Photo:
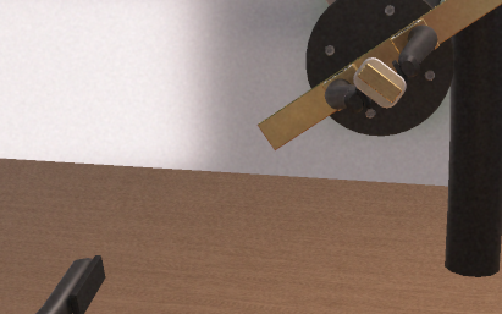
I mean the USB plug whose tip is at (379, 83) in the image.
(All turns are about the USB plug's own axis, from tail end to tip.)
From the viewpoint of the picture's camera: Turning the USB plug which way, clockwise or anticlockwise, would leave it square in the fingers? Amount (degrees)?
20° clockwise
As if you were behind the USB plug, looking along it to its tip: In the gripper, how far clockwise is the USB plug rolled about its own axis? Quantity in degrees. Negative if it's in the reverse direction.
20
